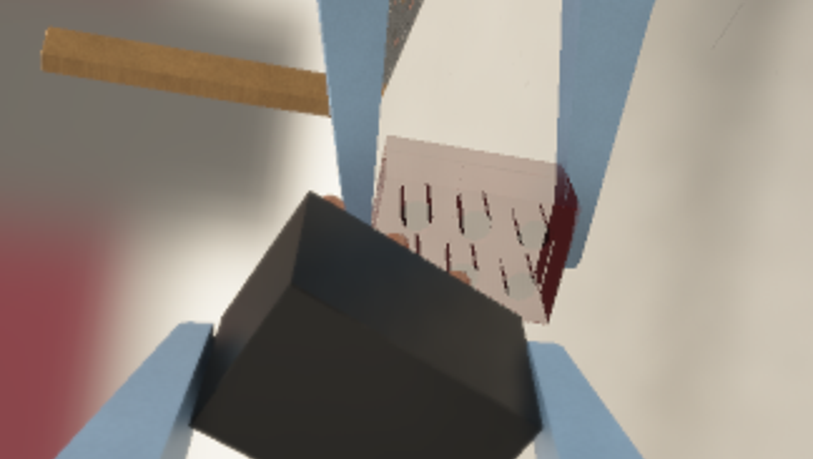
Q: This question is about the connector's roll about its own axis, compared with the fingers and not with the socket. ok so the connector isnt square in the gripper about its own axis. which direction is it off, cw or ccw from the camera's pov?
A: cw
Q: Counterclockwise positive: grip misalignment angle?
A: -30°
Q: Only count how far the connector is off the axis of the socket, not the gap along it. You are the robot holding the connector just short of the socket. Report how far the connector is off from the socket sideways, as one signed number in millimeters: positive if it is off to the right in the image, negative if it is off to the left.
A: -17.4 mm
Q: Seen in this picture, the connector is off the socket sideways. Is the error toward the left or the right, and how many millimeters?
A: Toward the left, 17.4 mm
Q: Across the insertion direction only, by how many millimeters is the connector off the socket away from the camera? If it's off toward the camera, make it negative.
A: -17.6 mm
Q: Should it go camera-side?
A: No.
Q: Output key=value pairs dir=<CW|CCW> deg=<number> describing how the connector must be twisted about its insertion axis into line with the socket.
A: dir=CCW deg=24
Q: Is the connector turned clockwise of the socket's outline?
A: Yes.
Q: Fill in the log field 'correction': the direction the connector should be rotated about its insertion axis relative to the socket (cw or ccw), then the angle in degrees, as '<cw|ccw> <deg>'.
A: ccw 24
